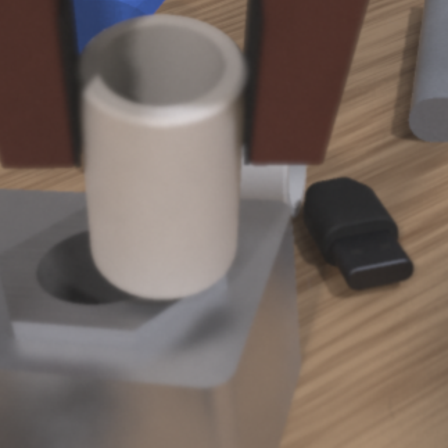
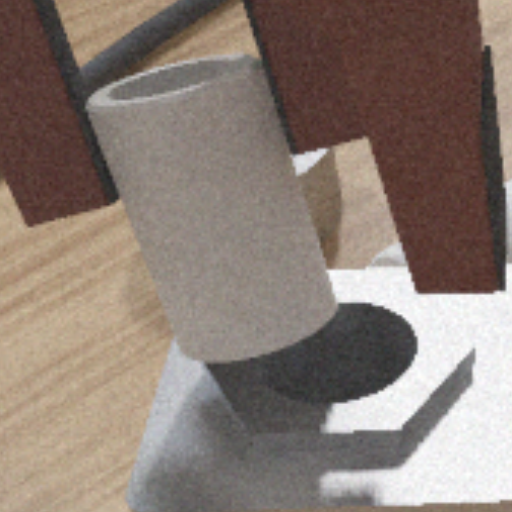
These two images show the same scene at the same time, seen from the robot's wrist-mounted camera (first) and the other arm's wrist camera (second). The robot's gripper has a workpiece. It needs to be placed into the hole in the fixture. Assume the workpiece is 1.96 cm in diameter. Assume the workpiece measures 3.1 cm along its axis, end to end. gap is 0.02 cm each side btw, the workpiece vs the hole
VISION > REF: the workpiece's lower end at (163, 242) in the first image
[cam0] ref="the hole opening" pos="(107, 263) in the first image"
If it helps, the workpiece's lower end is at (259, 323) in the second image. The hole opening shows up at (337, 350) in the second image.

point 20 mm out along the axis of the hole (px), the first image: (85, 135)
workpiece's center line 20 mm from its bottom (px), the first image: (162, 133)
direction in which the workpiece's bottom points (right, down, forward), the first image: [0.00, 0.66, 0.75]
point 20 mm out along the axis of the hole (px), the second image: (313, 216)
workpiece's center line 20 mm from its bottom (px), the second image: (205, 169)
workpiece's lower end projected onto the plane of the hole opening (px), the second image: (265, 350)
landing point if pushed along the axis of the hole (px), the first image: (167, 268)
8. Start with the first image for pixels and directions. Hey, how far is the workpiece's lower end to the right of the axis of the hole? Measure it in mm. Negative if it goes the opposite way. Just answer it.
8.1
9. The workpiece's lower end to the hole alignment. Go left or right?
left
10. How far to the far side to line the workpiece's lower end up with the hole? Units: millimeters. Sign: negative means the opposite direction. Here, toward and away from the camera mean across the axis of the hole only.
3.7
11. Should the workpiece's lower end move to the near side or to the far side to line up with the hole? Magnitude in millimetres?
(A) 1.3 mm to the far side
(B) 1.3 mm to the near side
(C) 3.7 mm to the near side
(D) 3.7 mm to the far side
D
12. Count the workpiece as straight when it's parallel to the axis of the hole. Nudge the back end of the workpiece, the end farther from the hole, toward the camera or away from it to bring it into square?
Away from it
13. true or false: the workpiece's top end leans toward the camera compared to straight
true
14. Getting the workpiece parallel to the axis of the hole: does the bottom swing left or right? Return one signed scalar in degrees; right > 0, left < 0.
4
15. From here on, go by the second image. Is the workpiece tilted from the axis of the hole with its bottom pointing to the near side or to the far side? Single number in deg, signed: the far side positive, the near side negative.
-16
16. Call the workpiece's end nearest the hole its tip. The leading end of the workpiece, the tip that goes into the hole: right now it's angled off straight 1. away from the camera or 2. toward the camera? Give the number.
2
